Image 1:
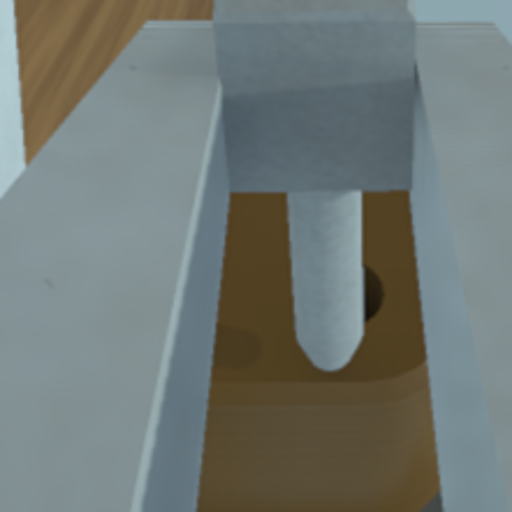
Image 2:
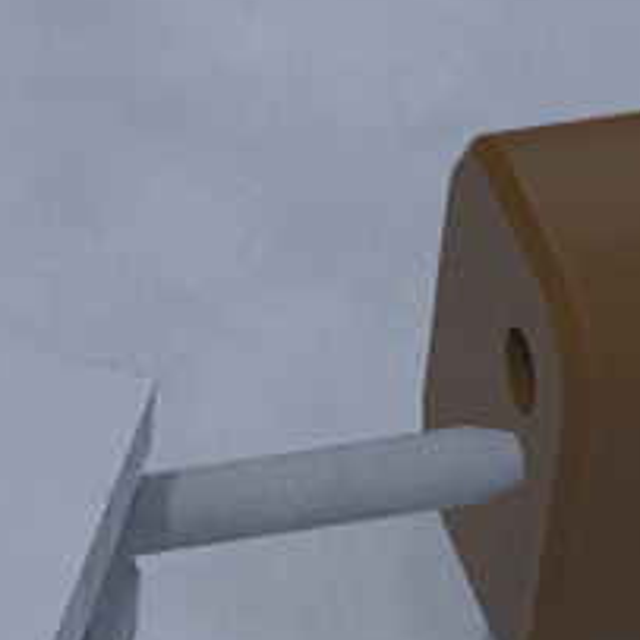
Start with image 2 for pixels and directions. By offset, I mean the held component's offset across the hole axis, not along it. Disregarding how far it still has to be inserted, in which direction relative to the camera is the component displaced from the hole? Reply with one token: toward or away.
toward
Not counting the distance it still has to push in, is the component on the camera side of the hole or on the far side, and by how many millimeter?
On the camera side, 3.9 mm.
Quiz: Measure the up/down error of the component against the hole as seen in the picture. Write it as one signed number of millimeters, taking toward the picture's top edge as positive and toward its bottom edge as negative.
-6.3 mm
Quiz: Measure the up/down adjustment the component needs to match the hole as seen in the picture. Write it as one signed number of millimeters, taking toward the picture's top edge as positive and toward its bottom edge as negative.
+6.3 mm
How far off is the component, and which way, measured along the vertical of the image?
6.3 mm toward the bottom
